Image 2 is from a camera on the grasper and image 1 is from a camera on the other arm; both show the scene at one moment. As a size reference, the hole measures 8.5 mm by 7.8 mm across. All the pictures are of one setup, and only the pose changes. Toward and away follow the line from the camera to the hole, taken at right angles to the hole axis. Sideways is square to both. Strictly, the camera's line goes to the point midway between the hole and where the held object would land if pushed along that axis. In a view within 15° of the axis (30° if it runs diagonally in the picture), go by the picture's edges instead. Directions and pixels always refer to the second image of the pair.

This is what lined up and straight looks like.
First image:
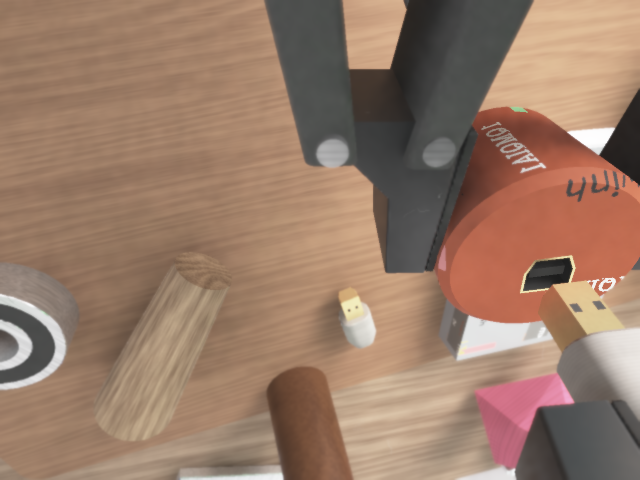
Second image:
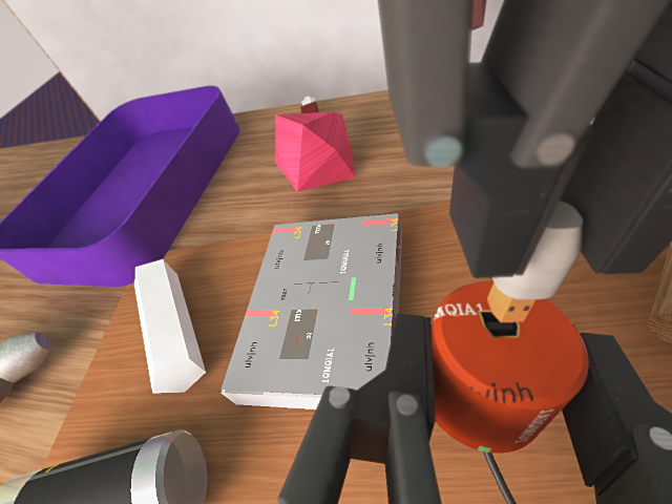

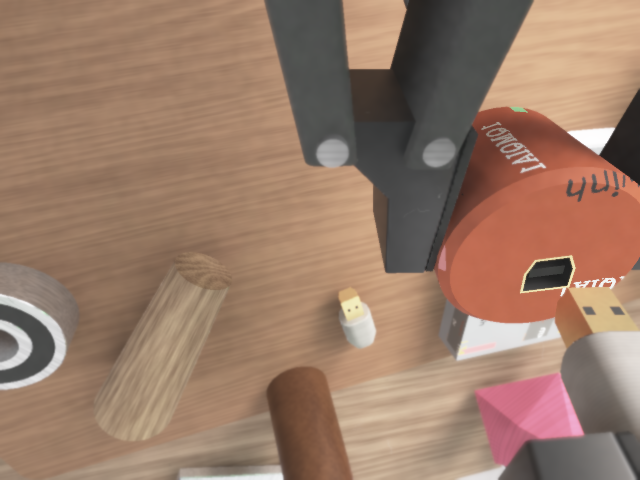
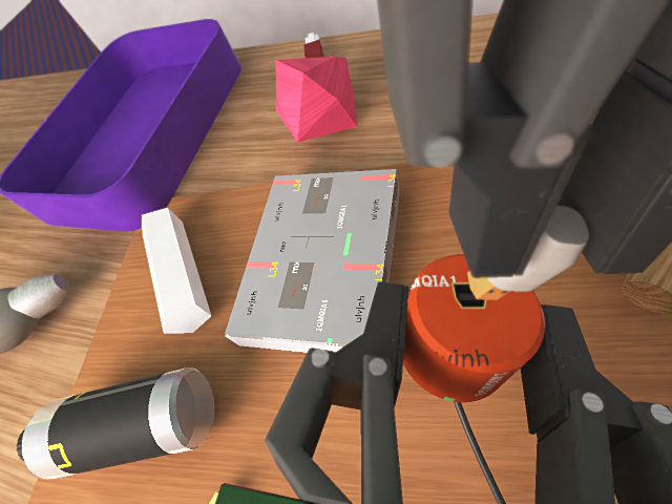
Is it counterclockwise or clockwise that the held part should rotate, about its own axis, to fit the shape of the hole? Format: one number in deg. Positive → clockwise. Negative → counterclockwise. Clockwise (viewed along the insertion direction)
2

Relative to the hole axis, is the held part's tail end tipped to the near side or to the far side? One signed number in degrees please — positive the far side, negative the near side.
0

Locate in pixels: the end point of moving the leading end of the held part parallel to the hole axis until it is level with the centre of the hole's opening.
(472, 305)
